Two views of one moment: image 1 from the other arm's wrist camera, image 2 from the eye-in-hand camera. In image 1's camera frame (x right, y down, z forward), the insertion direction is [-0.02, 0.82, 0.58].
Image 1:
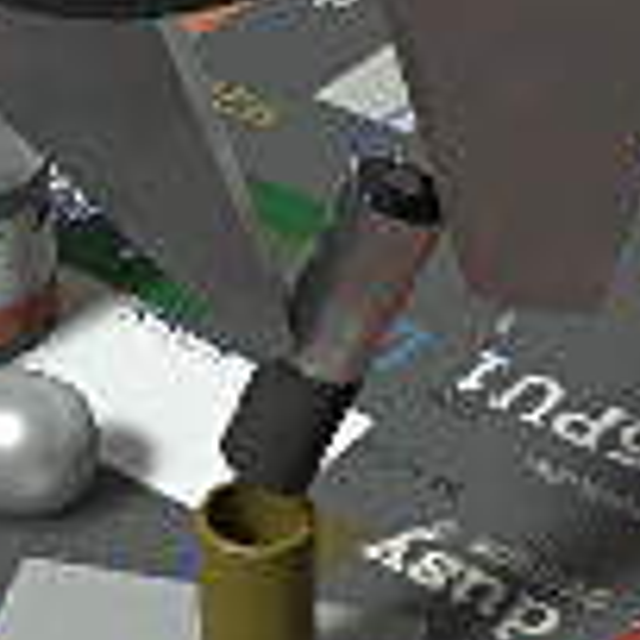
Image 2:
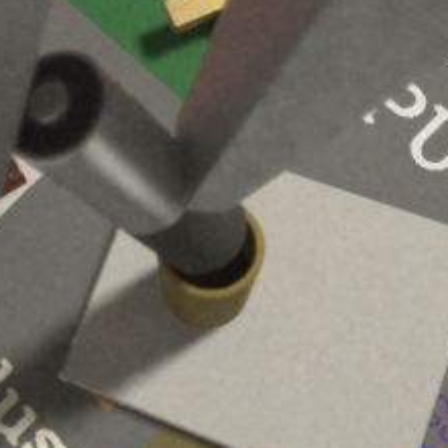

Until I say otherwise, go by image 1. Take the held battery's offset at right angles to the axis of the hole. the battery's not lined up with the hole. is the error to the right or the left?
to the right
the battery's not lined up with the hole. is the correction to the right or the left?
to the left
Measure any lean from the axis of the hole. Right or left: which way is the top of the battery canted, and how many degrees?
Right, 20.9 degrees
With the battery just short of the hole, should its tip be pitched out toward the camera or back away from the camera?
Out toward the camera
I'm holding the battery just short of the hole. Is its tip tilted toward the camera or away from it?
Away from the camera.
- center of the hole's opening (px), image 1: (256, 511)
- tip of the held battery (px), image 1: (266, 459)
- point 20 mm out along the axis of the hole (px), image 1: (254, 401)
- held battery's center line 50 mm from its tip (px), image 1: (401, 189)
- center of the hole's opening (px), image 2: (209, 245)
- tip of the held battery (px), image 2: (201, 229)
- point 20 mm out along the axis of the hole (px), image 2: (213, 218)
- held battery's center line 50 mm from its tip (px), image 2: (51, 104)
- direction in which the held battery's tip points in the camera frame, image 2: [0.53, 0.32, 0.79]
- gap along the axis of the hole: 9.9 mm
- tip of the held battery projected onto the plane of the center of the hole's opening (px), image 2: (200, 242)
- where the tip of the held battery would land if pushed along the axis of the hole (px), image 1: (267, 513)
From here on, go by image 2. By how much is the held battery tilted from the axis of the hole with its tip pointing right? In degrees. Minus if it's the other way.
20.1
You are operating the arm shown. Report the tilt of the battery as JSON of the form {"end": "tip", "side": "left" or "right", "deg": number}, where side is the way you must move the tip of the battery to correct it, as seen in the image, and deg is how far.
{"end": "tip", "side": "left", "deg": 20.1}
